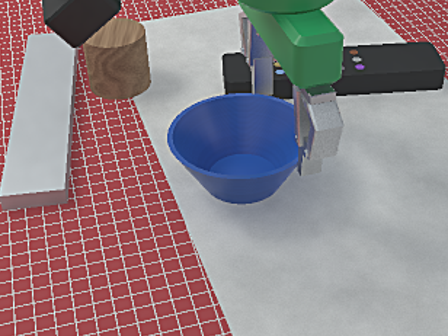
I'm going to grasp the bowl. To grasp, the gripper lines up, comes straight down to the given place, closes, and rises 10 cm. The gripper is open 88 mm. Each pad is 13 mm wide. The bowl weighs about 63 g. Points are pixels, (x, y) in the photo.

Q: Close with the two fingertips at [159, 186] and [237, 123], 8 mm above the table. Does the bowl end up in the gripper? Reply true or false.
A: false
